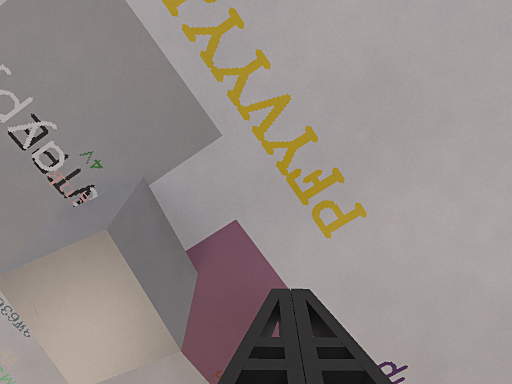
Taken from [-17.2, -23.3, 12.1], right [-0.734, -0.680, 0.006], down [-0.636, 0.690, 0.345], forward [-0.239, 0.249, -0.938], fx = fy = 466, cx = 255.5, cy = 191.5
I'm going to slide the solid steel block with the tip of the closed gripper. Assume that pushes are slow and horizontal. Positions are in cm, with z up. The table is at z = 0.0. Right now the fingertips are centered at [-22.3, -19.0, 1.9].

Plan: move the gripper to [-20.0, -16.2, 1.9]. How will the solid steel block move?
It slides, and turns clockwise by about 30° (seen from above).
